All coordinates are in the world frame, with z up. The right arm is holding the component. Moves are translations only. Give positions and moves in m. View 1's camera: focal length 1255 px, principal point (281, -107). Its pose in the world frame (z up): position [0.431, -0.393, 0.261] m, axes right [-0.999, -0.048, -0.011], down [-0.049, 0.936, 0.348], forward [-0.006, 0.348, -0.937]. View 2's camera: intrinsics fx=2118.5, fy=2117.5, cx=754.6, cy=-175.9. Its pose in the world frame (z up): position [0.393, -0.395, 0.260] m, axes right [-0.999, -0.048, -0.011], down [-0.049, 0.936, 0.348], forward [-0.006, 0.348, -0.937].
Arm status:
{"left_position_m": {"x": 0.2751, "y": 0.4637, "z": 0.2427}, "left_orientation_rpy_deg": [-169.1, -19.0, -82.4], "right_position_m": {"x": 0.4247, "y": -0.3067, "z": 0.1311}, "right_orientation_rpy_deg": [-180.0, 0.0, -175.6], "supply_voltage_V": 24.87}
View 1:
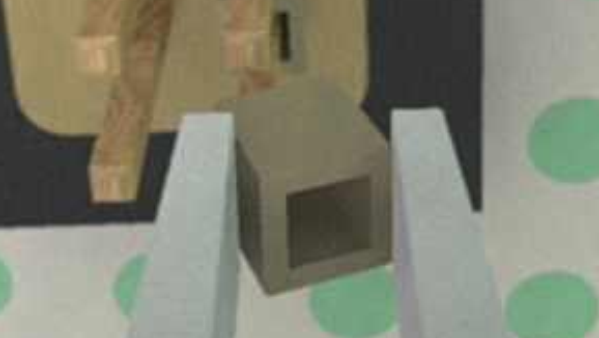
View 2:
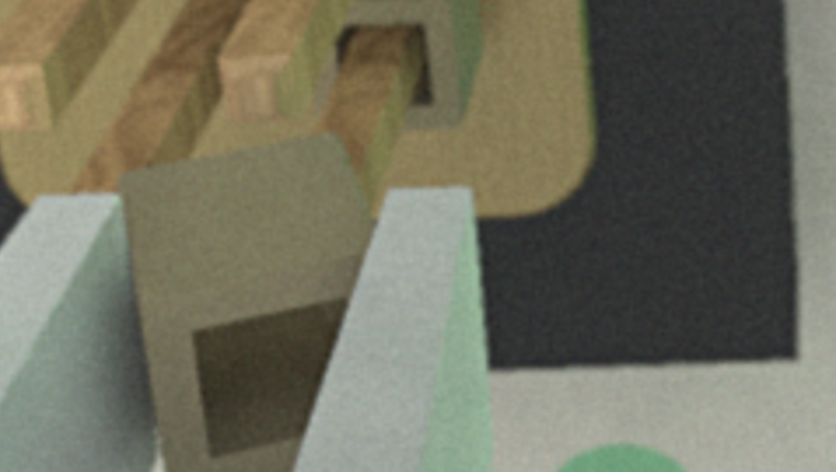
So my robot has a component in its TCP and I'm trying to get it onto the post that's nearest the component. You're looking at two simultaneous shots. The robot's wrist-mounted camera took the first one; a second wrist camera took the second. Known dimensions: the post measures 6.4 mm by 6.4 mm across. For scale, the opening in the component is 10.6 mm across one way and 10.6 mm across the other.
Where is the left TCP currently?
{"x": 0.2751, "y": 0.4637, "z": 0.2427}

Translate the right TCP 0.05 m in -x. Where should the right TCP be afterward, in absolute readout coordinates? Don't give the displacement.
{"x": 0.3747, "y": -0.3067, "z": 0.1311}
